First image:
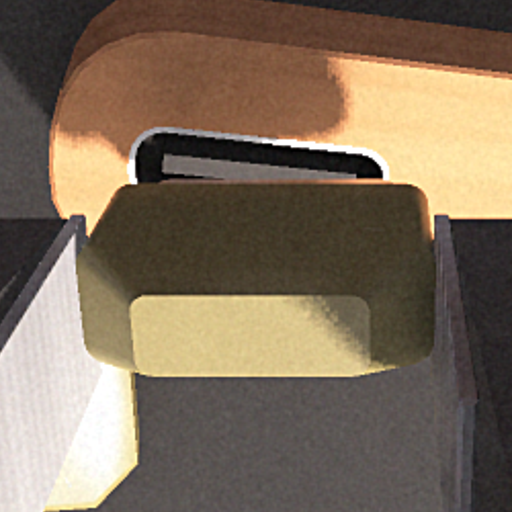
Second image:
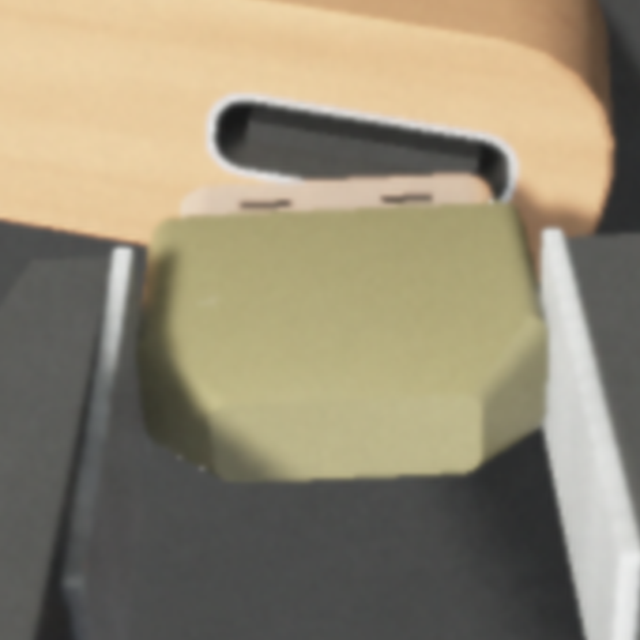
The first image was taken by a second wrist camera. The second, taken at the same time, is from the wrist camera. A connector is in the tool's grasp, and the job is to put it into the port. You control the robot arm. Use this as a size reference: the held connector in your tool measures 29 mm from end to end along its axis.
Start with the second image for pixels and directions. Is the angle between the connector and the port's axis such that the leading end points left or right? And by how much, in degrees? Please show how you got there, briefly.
Leading end at (336, 212)
20 mm back along its center line: (343, 359)
If it were straight, that would be at (305, 356)
The difference has a component of 37.7 px right
At about 13.05 px/mm, that's 37.7 / 13.05 = 2.9 mm
Its rear end leans asin(2.9 / 20) = 8° that way, so its leading end points left
So: 8° left
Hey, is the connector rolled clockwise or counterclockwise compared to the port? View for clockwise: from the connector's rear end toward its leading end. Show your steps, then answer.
Across its leading end, its midline runs from (181, 219) to (491, 205)
Matched to the port, that would run from (181, 198) to (489, 226)
So it's rolled about 9° counterclockwise
So: Counterclockwise
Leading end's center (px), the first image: (277, 210)
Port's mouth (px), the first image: (261, 175)
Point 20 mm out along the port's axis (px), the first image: (273, 246)
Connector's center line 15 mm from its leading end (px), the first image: (265, 268)
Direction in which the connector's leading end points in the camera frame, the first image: [0.00, -0.41, 0.91]
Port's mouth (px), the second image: (360, 154)
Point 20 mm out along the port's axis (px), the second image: (334, 281)
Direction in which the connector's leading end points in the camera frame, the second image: [-0.02, -0.52, 0.86]
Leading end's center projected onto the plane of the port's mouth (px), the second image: (349, 152)
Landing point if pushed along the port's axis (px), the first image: (270, 177)
